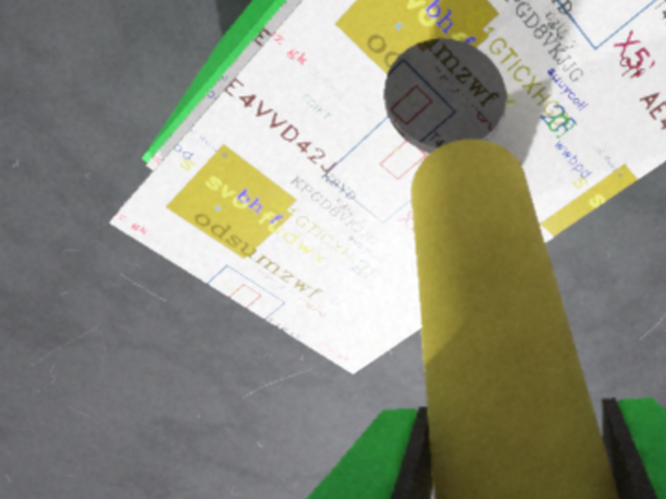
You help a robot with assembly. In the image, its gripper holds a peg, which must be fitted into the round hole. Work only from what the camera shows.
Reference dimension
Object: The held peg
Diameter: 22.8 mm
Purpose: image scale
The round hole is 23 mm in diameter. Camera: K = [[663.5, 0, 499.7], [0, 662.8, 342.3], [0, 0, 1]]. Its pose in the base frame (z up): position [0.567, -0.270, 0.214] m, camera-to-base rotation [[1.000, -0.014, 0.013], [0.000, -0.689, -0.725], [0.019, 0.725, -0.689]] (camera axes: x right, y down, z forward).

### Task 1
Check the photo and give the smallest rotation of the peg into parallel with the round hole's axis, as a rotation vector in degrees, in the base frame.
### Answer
[-1, -7, 0]
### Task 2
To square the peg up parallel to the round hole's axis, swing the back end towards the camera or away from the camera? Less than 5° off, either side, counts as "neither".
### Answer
neither
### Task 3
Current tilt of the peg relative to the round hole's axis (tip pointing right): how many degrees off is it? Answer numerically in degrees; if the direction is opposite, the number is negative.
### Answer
-7
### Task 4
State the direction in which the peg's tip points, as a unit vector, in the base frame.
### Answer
[-0.12, 0.02, -0.99]
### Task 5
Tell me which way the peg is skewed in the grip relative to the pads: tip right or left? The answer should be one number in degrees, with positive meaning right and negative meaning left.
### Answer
-7
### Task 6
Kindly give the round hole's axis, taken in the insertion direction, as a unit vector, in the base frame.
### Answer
[0.00, 0.00, -1.00]
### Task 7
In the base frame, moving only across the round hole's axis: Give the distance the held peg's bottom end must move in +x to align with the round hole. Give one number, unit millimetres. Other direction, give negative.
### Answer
-3.8
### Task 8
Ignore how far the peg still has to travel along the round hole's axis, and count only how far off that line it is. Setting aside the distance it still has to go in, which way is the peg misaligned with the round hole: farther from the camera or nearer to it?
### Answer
Farther
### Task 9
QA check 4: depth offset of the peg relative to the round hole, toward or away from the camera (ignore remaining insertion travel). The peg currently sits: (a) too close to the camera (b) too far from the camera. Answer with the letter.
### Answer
b
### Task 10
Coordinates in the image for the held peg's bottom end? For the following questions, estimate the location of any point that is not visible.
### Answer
(468, 186)
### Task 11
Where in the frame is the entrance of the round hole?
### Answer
(445, 101)
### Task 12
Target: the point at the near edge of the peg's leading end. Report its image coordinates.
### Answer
(471, 143)
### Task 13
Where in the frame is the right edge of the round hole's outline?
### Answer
(506, 106)
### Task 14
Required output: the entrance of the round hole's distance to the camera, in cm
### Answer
13.1 cm
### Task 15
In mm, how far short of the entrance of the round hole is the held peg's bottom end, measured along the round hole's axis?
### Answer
6.0 mm
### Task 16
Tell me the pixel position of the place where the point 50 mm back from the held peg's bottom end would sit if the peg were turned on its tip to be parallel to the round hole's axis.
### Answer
(463, 382)
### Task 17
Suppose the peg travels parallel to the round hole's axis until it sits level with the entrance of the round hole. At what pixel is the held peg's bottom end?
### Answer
(468, 169)
